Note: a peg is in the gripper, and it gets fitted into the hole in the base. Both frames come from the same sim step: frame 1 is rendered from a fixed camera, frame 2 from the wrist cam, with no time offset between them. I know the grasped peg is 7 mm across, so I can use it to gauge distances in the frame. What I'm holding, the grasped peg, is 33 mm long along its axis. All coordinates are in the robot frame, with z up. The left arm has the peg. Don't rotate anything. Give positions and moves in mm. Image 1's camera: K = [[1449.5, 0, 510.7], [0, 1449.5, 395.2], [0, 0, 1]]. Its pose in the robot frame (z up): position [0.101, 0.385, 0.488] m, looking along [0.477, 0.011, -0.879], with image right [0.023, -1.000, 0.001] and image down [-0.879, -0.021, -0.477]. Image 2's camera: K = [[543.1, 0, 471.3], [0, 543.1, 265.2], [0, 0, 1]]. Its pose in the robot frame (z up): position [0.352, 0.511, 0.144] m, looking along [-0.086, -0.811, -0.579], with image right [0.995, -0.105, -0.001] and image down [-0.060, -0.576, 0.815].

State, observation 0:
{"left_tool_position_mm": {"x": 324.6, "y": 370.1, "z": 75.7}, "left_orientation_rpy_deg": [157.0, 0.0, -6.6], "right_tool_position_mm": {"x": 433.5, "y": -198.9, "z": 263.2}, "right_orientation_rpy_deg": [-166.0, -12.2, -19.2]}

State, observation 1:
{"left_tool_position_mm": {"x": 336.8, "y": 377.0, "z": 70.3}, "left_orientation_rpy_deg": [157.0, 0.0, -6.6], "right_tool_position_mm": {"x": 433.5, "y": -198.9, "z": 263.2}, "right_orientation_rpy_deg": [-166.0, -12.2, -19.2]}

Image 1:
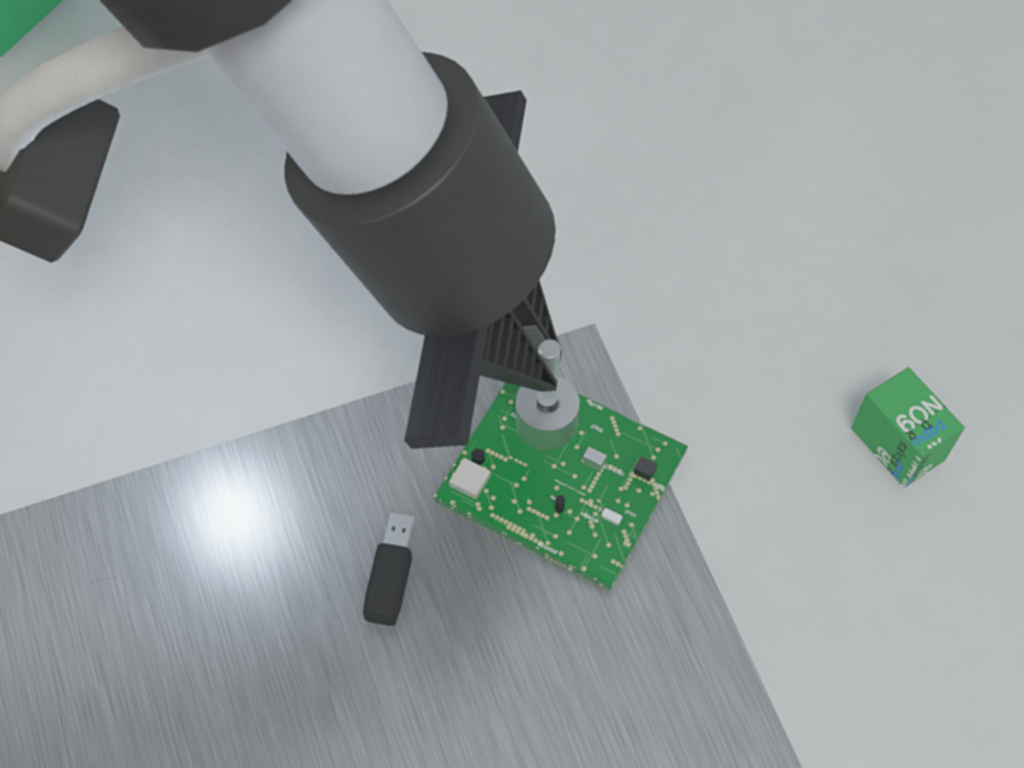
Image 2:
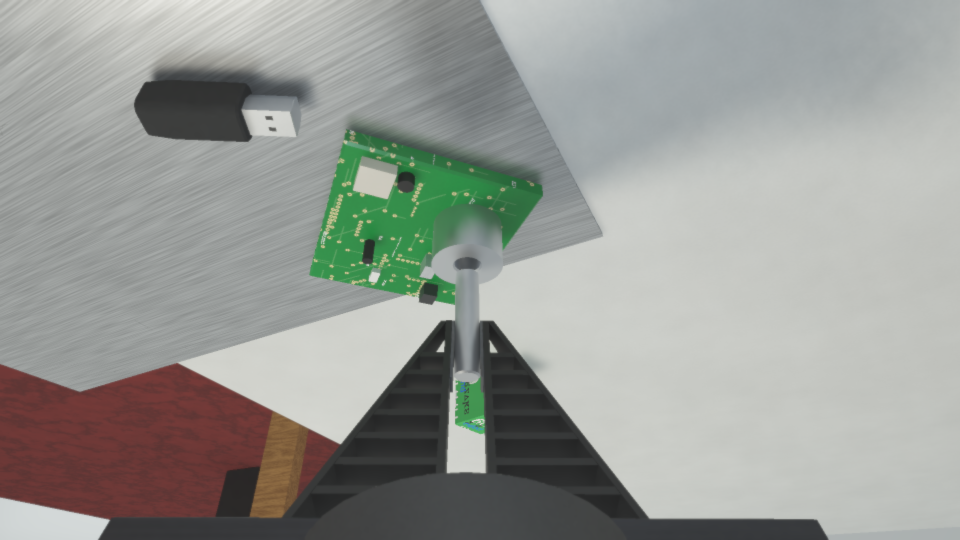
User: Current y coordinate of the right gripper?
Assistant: -198.9 mm
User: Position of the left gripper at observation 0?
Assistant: {"x": 324.6, "y": 370.1, "z": 75.7}
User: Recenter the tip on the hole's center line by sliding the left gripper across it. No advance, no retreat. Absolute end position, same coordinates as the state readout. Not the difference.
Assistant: {"x": 336.8, "y": 376.8, "z": 70.3}
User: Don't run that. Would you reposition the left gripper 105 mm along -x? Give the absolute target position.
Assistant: {"x": 231.8, "y": 377.0, "z": 70.3}
